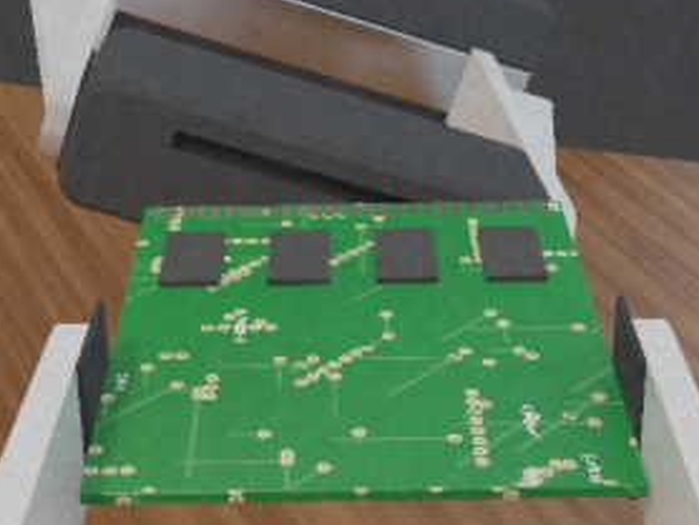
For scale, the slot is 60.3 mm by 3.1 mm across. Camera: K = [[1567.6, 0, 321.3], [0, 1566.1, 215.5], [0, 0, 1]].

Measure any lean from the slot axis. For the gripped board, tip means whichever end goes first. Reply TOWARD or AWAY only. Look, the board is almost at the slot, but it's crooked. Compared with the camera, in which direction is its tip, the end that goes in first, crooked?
TOWARD
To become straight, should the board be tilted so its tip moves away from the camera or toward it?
It should be tilted so its tip moves away from the camera.
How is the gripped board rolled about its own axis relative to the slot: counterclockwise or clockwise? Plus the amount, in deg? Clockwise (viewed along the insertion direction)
counterclockwise, 19 degrees
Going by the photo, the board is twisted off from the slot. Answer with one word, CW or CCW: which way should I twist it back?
CW
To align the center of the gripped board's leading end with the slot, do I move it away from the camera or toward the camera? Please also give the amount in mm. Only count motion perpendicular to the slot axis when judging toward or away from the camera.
away, 7 mm
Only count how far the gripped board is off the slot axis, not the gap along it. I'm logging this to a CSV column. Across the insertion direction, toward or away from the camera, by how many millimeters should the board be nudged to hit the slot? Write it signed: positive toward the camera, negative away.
-7
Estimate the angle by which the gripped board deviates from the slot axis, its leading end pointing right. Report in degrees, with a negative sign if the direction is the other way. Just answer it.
+3
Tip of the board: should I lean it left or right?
Left.
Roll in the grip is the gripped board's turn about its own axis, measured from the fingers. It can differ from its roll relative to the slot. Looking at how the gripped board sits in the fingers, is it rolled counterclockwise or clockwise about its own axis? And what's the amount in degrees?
0 degrees
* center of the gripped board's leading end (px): (352, 208)
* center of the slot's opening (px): (355, 193)
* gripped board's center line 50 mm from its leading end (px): (360, 399)
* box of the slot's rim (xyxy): [170, 129, 534, 254]
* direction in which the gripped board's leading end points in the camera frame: [0.00, -0.44, 0.90]
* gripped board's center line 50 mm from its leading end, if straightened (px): (376, 357)
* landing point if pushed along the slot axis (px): (344, 153)
